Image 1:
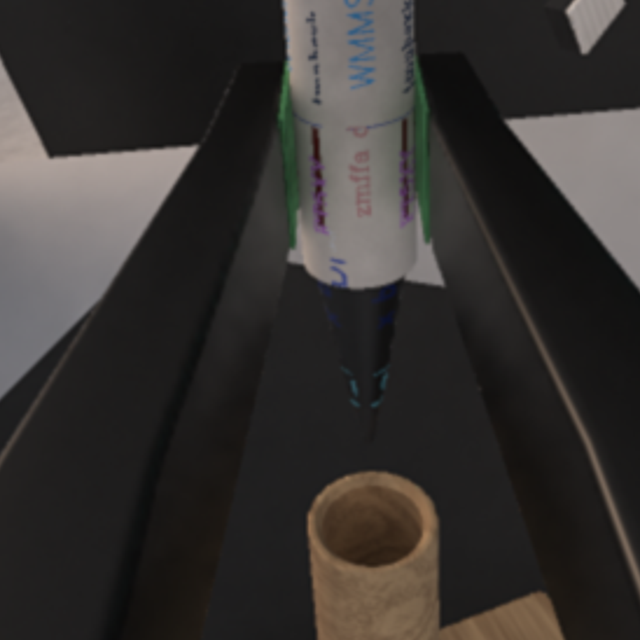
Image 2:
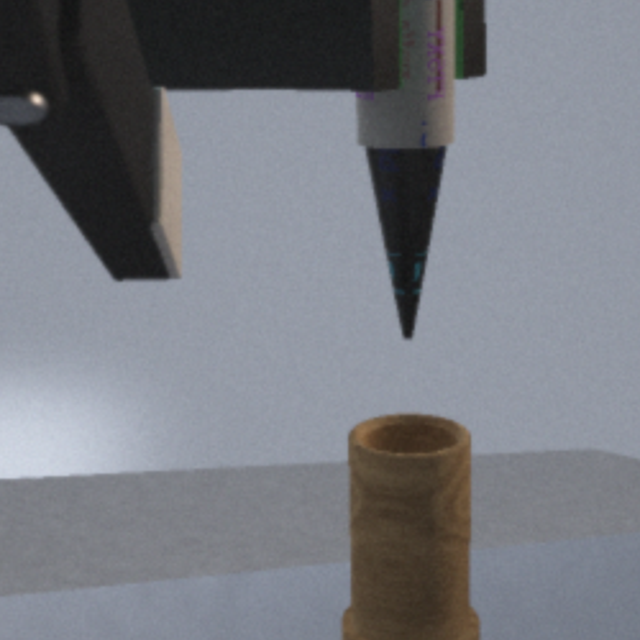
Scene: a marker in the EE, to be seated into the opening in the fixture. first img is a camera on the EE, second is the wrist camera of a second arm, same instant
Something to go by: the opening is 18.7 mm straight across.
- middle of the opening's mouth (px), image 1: (372, 519)
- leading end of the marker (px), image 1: (368, 439)
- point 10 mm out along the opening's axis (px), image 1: (370, 478)
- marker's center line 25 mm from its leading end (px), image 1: (363, 321)
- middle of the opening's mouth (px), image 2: (409, 433)
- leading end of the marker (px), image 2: (407, 338)
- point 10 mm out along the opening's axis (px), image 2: (409, 384)
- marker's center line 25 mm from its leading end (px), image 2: (406, 209)
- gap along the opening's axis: 19.3 mm
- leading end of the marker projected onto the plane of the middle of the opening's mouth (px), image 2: (408, 433)
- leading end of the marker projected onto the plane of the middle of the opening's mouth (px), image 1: (372, 520)
